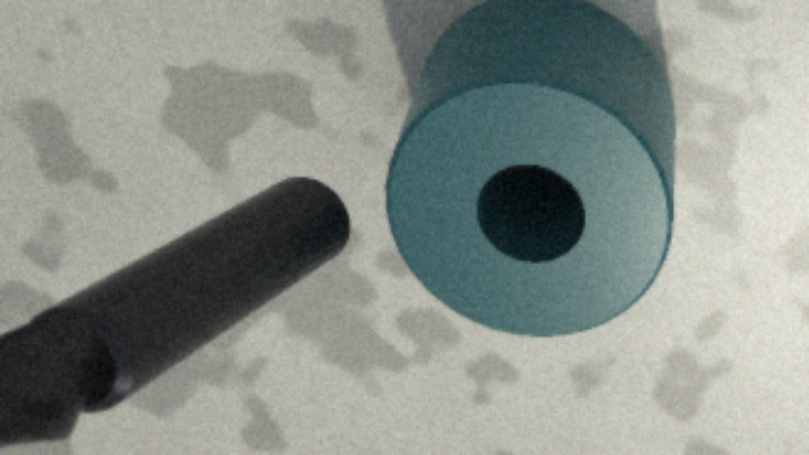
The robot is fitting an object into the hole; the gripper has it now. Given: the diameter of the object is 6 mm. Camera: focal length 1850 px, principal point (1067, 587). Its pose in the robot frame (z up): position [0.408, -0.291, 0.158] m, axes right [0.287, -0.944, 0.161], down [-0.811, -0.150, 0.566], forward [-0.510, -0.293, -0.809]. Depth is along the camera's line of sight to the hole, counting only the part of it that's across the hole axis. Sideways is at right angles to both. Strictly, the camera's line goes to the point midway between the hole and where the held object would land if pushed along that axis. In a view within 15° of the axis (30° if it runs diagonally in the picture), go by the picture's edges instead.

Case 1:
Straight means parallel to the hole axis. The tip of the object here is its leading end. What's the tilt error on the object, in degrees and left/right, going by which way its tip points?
14.1° right
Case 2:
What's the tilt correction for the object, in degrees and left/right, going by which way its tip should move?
14.1° left
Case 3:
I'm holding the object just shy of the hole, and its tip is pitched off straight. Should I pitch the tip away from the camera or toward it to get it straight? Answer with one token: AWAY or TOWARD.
TOWARD
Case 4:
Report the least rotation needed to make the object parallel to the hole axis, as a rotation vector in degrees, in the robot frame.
[13, -6, 0]
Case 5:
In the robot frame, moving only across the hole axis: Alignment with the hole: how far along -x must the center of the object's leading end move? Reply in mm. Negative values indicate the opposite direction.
1.2
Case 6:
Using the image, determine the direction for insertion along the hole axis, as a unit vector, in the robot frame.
[0.00, 0.00, -1.00]
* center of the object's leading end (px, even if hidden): (310, 217)
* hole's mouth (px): (531, 214)
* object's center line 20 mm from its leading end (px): (175, 300)
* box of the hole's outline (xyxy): [476, 164, 585, 262]
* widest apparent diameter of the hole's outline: 111 px
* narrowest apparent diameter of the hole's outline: 96 px
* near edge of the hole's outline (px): (546, 167)
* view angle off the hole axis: 23.9°
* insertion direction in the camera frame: [-0.16, -0.57, 0.81]
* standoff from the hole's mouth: 10.8 mm
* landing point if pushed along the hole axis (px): (335, 158)
